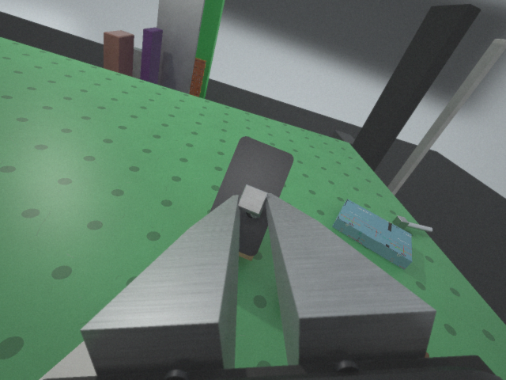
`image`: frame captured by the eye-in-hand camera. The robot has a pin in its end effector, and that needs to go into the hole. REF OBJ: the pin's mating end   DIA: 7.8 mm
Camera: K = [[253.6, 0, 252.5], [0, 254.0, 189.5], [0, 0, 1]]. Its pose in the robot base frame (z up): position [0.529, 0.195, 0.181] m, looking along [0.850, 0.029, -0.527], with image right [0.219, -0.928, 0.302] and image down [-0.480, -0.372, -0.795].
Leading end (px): [255, 213]
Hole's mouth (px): [251, 212]
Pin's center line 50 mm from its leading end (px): [253, 202]
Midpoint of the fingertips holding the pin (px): [252, 203]
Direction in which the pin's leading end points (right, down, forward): [0.03, 0.22, 0.98]
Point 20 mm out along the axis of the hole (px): [251, 213]

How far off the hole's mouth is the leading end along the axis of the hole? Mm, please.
Hard to tell from nearly end-on: roughly 0 to 19 mm. A side view would settle it.
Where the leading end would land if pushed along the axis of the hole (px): [255, 213]

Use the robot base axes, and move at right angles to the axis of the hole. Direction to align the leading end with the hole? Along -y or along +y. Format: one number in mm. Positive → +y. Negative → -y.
2.9

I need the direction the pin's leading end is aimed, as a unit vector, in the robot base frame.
[0.73, -0.08, -0.68]

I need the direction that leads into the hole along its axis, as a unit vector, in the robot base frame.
[0.82, 0.00, -0.57]

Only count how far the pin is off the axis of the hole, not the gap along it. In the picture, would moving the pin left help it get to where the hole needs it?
Yes

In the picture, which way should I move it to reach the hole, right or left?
left

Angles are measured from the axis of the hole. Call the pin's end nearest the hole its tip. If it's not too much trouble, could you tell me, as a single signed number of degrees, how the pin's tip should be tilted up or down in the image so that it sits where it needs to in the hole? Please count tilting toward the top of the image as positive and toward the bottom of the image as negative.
+9°

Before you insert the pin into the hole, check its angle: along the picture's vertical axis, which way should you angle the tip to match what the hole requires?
Up

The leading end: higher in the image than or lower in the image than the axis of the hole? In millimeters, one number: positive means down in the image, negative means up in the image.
0.2
